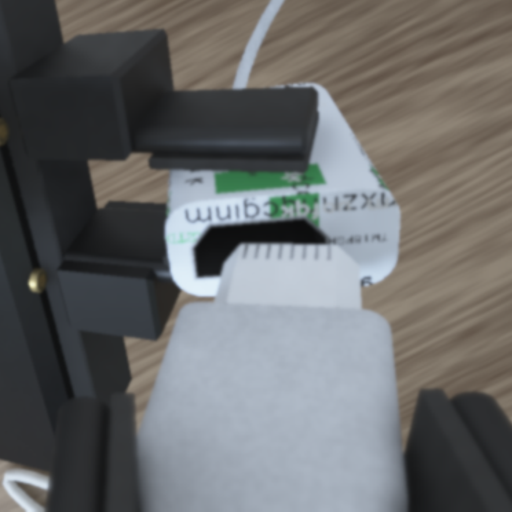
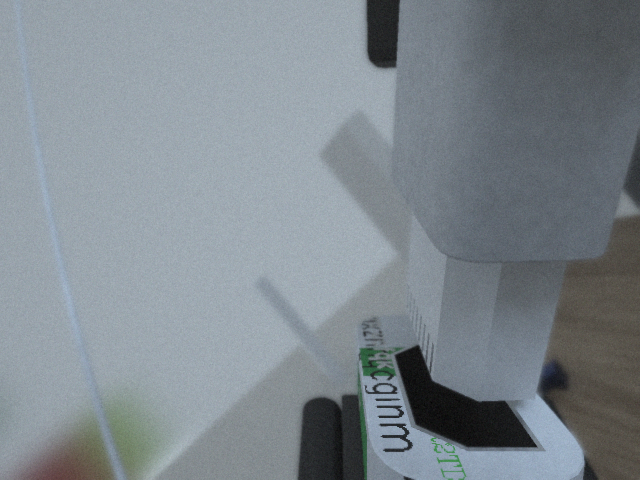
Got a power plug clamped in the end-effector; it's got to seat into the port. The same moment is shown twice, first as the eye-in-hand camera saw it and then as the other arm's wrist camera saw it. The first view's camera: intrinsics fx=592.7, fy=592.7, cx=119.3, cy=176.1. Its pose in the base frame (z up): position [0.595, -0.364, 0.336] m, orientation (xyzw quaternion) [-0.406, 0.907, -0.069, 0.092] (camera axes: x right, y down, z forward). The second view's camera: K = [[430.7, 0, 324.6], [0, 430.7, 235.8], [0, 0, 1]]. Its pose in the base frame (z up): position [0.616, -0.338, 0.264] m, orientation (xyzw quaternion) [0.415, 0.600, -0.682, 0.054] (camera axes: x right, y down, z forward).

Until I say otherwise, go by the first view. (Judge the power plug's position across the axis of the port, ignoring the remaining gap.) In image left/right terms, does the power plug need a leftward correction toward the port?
Yes
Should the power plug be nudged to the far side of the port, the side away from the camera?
No
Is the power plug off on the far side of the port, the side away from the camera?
Yes
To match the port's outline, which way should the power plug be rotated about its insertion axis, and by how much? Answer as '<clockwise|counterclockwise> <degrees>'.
clockwise 3
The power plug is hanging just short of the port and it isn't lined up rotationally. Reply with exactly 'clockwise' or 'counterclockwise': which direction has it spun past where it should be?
counterclockwise
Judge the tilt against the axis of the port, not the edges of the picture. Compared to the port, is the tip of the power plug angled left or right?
Right.
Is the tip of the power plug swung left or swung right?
It's swung right.
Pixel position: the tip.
(289, 268)
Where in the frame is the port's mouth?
(258, 248)
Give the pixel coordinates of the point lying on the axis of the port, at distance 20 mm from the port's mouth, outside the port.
(274, 336)
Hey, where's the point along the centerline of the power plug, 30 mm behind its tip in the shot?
(270, 431)
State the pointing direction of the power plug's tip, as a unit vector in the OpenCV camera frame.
[0.31, -0.47, 0.82]
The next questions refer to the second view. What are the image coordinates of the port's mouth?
(448, 384)
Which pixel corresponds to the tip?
(455, 339)
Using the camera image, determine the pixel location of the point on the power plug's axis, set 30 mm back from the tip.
(492, 62)
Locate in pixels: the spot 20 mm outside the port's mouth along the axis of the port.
(455, 201)
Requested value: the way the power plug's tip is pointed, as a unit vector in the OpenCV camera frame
[0.01, 0.92, 0.39]
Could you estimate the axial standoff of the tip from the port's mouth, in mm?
3 mm
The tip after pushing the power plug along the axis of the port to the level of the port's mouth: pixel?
(454, 365)
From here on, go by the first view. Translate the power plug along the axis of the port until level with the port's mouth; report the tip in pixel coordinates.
(286, 256)
